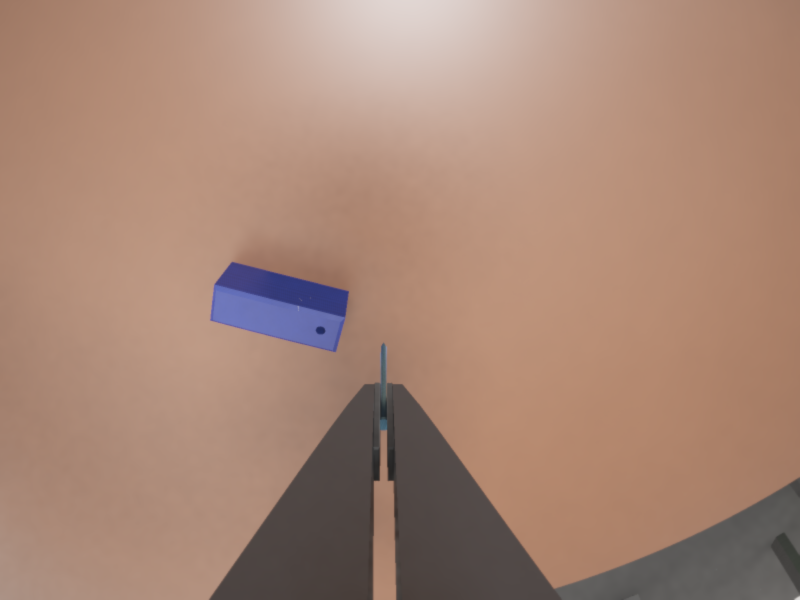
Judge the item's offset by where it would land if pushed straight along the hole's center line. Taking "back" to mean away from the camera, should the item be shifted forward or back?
back

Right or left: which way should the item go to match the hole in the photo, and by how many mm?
Left, 24.1 mm

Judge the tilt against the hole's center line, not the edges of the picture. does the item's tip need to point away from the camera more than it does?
yes

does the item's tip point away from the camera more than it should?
no
